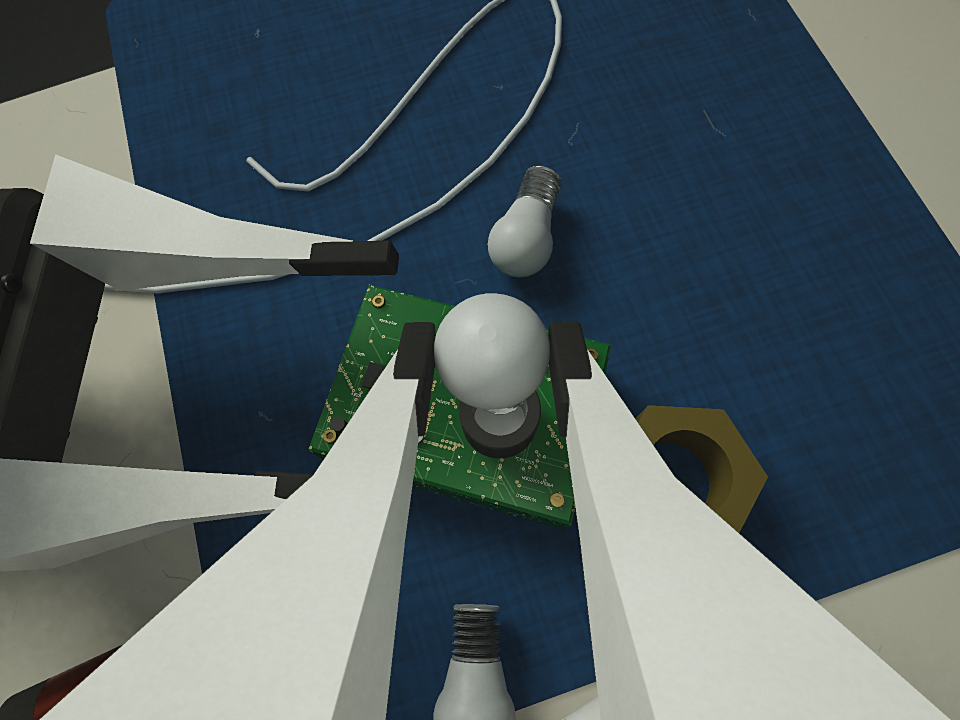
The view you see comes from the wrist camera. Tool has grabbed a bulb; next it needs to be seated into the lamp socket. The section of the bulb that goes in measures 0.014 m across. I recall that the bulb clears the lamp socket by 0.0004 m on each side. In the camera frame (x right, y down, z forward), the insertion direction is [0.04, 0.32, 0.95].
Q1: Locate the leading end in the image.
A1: [500, 387]
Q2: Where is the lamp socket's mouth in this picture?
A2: [499, 408]
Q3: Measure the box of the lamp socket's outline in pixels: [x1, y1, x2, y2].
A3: [472, 382, 527, 435]
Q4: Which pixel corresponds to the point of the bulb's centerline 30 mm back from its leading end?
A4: [491, 349]
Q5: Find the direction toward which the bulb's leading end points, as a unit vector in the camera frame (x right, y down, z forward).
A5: [0.11, 0.29, 0.95]
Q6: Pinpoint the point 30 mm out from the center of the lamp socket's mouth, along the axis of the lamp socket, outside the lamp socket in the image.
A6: [501, 375]
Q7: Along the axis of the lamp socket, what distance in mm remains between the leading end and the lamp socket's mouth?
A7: Unclear when looking along the axis: probably 16 to 34 mm. A side view would settle it.
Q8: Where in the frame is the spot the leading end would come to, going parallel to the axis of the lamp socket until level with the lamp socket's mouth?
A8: [499, 408]
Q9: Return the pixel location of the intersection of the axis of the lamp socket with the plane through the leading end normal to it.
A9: [501, 387]
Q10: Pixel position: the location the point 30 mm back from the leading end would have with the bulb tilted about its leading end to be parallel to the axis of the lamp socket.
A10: [502, 344]
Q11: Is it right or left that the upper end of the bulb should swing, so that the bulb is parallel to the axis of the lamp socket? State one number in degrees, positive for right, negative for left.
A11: +4
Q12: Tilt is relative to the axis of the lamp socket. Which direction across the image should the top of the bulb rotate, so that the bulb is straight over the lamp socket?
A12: Right
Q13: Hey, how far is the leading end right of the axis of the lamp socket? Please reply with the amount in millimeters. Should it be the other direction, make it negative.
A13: -0.2
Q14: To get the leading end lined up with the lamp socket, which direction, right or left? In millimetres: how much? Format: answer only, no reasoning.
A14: Right, 0.2 mm
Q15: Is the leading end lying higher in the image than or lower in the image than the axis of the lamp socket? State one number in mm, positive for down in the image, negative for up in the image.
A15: -0.1
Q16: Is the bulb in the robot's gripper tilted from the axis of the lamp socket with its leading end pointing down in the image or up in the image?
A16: Up
